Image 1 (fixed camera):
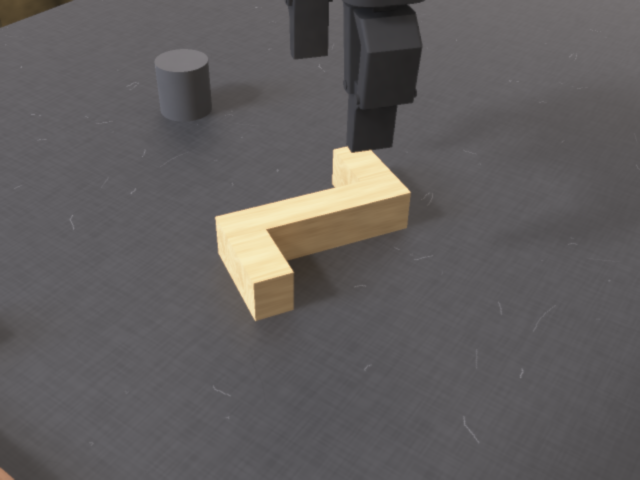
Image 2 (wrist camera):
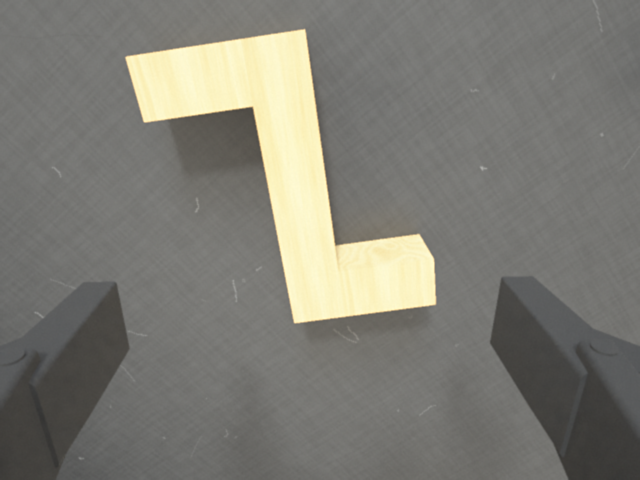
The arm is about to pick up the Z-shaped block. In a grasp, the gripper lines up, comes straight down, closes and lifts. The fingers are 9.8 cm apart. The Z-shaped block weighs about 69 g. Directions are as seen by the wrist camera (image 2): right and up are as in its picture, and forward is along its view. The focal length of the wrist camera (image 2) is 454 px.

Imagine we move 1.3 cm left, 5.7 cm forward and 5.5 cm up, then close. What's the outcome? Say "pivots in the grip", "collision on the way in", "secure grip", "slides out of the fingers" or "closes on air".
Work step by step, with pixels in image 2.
Open fingertips: (152, 149) and (404, 147)
Their height above the table: 1.9 cm
Way in: clear.
The fingers overlap it by 0.8 cm from their tips.
Width at the pads: 2.4 cm
Once gripped, the pads press on it head-on.
Weight: about 69 g
Center of mass: (299, 185), 1.7 cm horizontally from the middle of where it's gripped
The pads can hold that.
Answer: secure grip

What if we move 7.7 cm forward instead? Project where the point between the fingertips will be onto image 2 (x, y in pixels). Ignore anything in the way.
(314, 285)

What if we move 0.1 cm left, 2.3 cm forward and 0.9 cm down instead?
(307, 331)

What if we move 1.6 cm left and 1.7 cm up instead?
(251, 249)
